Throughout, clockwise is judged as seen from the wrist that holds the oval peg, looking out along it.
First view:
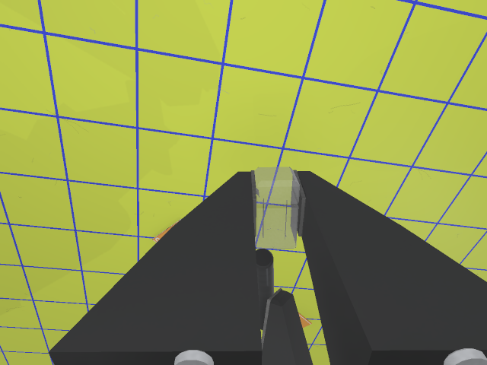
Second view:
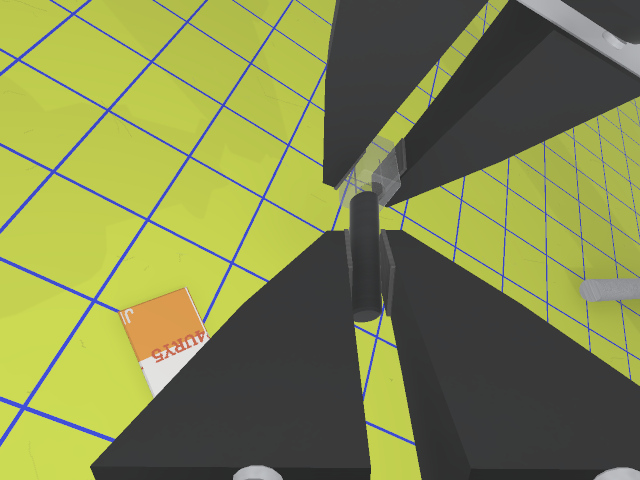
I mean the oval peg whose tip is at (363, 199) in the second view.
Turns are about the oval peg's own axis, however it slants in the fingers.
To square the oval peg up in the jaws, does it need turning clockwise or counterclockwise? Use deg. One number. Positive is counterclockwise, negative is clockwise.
28
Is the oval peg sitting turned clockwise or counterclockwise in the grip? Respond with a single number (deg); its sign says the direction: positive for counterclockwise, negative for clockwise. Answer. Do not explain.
-28
